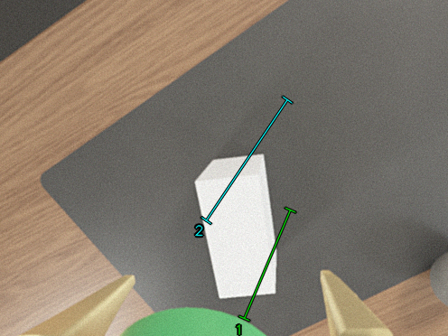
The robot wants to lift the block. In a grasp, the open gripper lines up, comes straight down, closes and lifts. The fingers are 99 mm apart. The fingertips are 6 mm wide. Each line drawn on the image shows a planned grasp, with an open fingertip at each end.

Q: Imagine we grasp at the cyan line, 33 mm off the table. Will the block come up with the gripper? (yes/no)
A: no
